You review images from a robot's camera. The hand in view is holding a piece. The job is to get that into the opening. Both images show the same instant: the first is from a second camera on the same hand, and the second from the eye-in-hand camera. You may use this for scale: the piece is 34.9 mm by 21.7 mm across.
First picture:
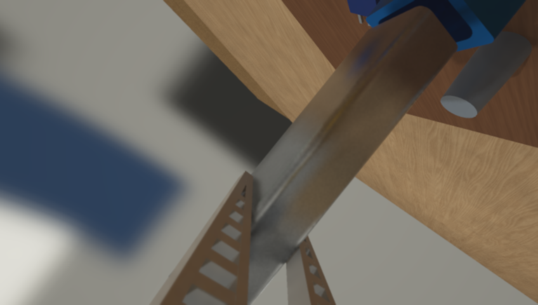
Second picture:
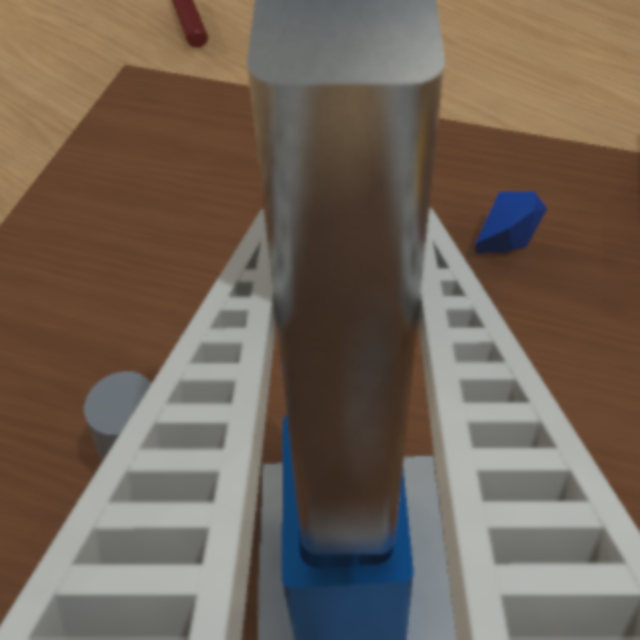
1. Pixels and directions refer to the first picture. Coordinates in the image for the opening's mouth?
x=419, y=28
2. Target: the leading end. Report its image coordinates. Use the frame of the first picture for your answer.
x=406, y=40
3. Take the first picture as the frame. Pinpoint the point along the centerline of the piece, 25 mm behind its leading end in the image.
x=366, y=90
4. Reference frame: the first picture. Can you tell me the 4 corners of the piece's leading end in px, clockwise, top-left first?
x=363, y=31, x=425, y=2, x=462, y=51, x=393, y=66
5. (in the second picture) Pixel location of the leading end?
x=347, y=478
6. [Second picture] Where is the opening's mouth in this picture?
x=343, y=490
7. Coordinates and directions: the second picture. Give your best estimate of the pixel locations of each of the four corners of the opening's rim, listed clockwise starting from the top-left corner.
x=298, y=426, x=383, y=422, x=395, y=563, x=299, y=568
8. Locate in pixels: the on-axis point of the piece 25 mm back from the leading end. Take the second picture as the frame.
x=347, y=428
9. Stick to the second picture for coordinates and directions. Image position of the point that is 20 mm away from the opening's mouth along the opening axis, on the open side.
x=342, y=452
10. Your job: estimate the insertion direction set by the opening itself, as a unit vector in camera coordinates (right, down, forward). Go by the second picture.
[0.02, 0.71, 0.70]
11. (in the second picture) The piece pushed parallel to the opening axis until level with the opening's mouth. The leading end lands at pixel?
x=348, y=490
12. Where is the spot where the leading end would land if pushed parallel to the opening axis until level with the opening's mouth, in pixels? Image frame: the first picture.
x=417, y=26
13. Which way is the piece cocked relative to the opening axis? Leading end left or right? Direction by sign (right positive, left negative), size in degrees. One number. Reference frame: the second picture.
-0.8
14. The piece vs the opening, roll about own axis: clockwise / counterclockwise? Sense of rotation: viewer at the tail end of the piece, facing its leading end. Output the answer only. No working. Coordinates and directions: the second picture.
clockwise
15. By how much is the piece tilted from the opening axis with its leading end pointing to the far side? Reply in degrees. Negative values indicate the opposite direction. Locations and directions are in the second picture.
1.1
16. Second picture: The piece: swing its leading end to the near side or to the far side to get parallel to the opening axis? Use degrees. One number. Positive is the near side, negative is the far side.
1.1
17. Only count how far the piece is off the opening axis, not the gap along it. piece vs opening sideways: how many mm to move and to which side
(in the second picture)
1.1 mm, left
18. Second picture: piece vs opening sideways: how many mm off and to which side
1.1 mm, right
